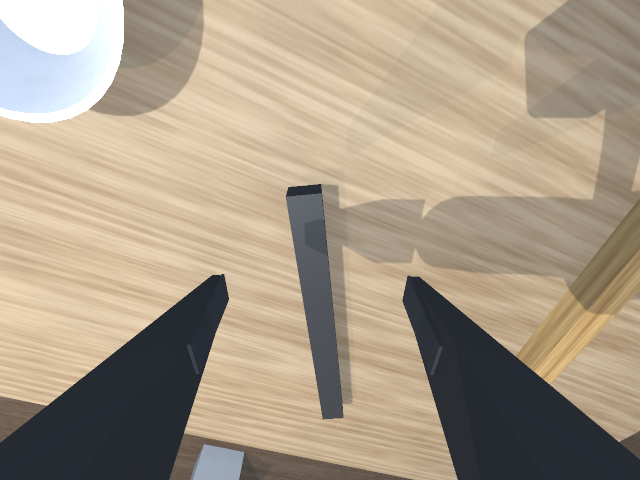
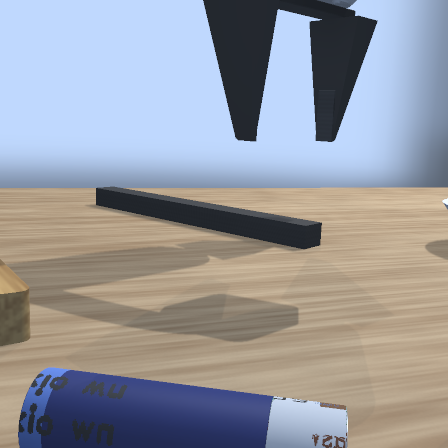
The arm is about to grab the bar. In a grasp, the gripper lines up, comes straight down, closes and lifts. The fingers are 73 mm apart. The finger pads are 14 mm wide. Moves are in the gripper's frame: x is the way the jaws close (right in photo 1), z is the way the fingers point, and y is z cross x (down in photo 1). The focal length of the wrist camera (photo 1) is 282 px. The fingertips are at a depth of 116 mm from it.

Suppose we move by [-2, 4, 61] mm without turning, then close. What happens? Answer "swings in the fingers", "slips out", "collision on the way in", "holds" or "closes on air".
holds

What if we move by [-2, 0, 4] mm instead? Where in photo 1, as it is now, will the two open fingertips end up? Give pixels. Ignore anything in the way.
[225, 281] and [398, 282]

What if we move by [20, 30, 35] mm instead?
[287, 288] and [414, 289]

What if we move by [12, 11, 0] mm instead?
[259, 306] and [428, 307]

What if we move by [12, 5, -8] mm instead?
[253, 310] and [436, 311]
